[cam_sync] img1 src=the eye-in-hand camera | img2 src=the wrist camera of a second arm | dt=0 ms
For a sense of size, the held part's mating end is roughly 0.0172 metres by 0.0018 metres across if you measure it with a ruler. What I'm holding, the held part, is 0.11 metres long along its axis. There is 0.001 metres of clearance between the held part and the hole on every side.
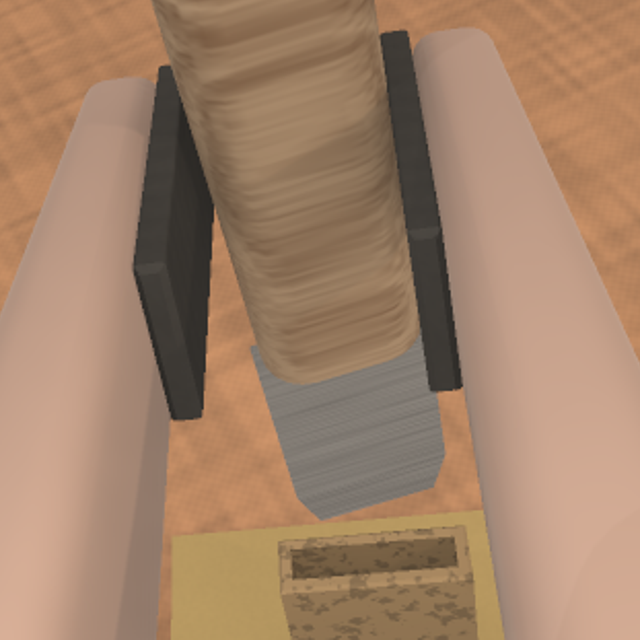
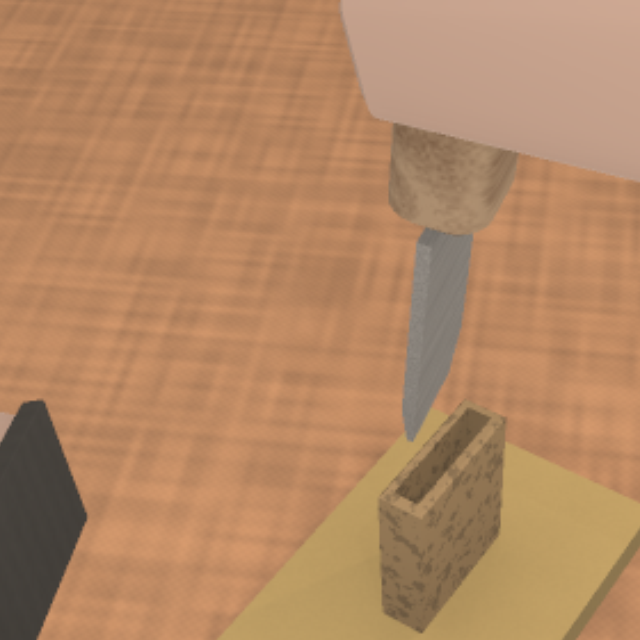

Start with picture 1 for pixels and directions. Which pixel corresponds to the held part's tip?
(376, 500)

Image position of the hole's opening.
(373, 558)

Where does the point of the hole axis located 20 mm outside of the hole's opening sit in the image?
(358, 463)

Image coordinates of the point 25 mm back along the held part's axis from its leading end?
(351, 393)

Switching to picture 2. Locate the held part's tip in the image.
(428, 405)

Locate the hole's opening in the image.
(443, 454)

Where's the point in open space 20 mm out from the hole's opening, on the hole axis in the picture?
(445, 349)

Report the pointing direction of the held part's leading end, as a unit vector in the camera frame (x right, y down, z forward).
[-0.04, 0.64, 0.77]

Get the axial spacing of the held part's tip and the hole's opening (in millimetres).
7

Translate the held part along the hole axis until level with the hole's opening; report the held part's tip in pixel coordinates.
(428, 439)

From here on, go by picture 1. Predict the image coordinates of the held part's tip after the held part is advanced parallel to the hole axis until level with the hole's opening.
(380, 531)

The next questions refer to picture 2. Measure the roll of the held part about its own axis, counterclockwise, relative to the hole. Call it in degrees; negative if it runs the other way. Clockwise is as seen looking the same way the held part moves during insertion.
12

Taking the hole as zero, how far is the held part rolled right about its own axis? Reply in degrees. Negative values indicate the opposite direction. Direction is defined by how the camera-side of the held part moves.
12

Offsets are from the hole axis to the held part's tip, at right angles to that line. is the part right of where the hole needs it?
no

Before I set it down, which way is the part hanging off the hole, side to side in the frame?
Left

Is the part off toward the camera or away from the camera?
away from the camera

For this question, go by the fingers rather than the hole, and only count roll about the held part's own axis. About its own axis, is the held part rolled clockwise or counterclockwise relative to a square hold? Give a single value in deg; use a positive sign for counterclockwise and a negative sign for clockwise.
12

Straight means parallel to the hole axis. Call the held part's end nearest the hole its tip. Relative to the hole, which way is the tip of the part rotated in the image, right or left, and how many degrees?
Left, 4 degrees

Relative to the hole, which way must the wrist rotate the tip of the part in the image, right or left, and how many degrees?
Right, 4 degrees

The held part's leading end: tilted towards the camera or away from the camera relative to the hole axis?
away

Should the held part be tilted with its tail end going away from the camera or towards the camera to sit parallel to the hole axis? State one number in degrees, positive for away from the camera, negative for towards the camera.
5
